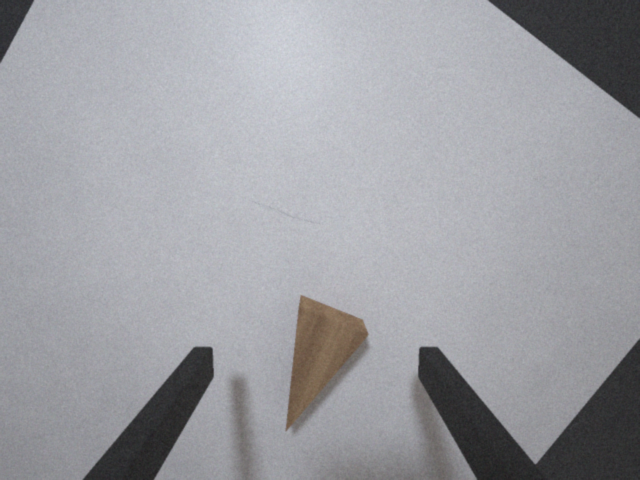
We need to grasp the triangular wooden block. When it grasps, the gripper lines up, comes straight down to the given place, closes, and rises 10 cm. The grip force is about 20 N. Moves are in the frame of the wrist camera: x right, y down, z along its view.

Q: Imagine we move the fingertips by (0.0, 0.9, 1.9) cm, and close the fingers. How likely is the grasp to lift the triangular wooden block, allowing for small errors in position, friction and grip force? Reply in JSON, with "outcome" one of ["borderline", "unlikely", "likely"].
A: {"outcome": "unlikely"}

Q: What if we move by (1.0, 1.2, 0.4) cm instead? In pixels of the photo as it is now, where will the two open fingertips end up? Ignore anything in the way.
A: (240, 383) and (436, 383)

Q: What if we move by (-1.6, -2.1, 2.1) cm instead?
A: (196, 304) and (374, 304)
